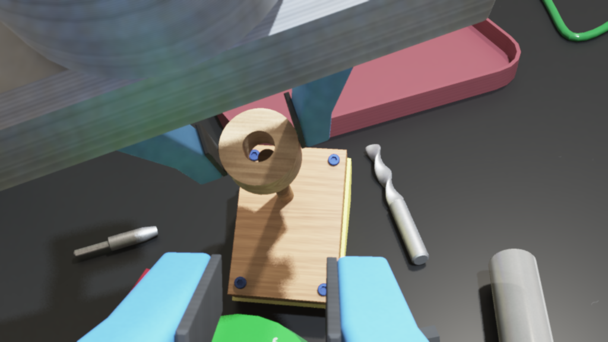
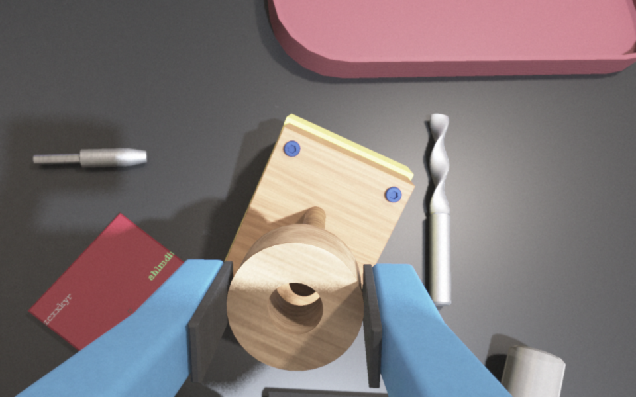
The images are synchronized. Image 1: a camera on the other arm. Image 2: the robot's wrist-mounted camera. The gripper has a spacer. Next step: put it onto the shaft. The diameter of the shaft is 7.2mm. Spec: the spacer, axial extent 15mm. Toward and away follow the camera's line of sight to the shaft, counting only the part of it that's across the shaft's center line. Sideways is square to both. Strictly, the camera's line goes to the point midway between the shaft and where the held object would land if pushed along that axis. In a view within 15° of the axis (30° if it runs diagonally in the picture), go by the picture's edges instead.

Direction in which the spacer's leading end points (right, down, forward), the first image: [0.09, 0.26, 0.96]
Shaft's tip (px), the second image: (304, 282)
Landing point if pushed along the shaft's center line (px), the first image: (264, 158)
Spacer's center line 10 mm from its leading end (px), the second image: (296, 299)
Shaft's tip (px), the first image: (267, 157)
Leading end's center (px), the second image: (300, 282)
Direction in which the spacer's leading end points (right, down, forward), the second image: [0.03, -0.21, 0.98]
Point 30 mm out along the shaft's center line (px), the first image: (253, 131)
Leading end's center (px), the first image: (264, 158)
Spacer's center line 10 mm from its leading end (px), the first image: (260, 150)
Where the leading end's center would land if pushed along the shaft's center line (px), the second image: (300, 281)
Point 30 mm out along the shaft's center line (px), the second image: (293, 345)

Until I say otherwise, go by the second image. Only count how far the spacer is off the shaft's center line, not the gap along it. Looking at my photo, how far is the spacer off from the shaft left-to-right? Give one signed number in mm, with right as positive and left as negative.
-0.9 mm

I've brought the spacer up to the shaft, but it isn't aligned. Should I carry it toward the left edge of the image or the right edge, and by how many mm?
The right edge, 0.9 mm
